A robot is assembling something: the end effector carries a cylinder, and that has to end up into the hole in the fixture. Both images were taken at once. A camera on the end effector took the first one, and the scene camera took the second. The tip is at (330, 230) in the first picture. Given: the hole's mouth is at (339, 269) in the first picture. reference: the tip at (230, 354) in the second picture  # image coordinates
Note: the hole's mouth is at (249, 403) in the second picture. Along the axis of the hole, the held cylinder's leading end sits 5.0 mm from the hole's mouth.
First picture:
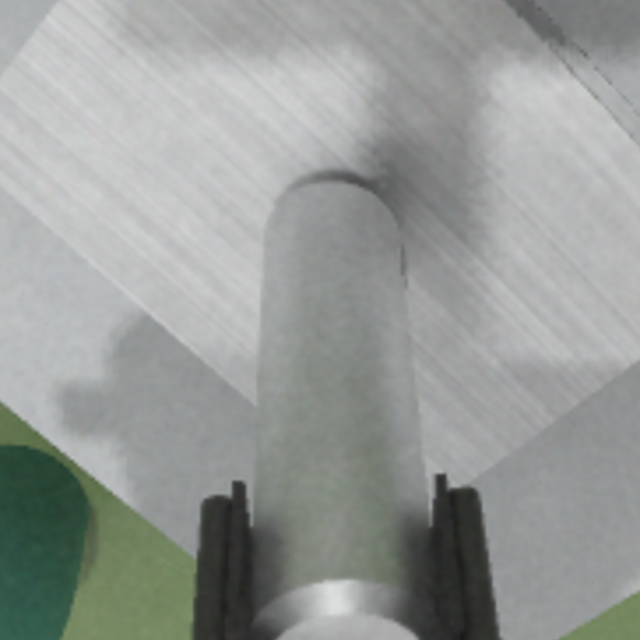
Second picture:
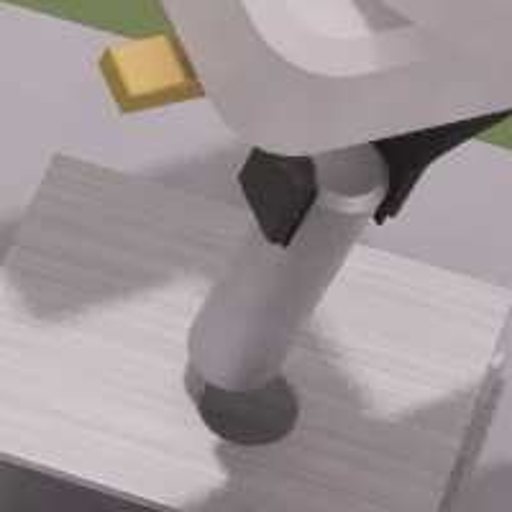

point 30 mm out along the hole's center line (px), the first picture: (301, 379)
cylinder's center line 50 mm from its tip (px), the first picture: (341, 517)
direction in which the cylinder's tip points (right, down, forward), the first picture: [-0.02, -0.73, 0.68]
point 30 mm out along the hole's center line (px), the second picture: (258, 304)
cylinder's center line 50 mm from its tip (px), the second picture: (313, 213)
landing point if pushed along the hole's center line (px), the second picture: (228, 370)
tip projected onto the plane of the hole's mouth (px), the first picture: (336, 216)
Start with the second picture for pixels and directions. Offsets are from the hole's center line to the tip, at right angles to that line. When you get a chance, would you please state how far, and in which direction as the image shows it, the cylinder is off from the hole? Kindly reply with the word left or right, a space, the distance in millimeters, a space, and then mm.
left 4 mm
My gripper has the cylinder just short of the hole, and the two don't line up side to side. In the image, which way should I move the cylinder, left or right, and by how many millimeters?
Right, 4 mm
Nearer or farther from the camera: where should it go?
nearer
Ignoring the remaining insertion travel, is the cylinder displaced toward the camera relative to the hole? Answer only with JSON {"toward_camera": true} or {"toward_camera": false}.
{"toward_camera": false}
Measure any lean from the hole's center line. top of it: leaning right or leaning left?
right
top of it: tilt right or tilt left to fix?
left
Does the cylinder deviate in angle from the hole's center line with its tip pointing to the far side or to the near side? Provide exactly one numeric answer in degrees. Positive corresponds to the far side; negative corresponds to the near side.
5
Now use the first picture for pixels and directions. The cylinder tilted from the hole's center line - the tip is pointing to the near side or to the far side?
near side
